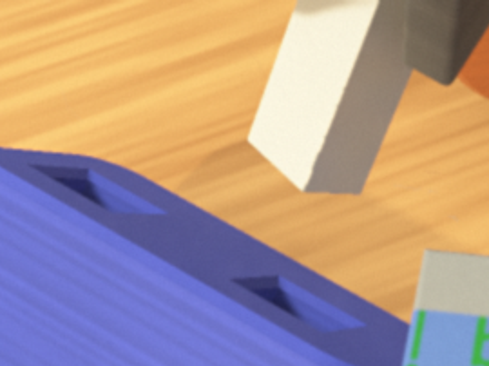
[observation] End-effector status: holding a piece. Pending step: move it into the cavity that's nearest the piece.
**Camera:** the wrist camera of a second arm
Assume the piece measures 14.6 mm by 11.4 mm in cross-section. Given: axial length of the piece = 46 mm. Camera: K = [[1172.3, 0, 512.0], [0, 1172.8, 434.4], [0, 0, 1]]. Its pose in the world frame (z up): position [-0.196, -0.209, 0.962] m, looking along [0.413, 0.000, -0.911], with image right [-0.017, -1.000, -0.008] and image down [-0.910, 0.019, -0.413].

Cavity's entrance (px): (299, 302)
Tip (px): (304, 168)
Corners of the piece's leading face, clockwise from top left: (247, 140), (305, 145), (360, 195), (303, 192)
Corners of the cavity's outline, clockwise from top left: (240, 282), (281, 279), (356, 322), (319, 327)
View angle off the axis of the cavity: 74.4 degrees
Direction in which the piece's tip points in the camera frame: [-0.43, 0.77, 0.48]
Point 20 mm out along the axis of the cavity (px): (343, 192)

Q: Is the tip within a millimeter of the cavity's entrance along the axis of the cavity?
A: No
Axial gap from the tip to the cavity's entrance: 23.3 mm
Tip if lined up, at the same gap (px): (350, 173)
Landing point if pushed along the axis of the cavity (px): (251, 306)

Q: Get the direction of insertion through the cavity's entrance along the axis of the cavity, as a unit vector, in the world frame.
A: [-0.65, 0.43, -0.62]

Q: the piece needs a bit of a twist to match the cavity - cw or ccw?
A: ccw

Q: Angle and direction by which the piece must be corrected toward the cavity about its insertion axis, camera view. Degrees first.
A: 16.9° counterclockwise

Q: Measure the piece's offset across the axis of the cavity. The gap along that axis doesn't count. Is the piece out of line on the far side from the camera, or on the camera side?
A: On the camera side, 12.3 mm.

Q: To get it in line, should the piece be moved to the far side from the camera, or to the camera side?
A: To the far side from the camera, 12.3 mm.

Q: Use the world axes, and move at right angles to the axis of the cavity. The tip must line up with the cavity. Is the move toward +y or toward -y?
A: -y

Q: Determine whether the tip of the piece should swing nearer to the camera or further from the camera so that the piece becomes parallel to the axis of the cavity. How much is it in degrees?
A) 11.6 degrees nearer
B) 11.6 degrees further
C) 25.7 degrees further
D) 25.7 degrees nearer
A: A

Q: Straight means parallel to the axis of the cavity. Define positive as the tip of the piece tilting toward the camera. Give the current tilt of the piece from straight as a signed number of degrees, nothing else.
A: -11.6

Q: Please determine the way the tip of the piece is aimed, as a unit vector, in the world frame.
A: [-0.50, 0.44, -0.75]
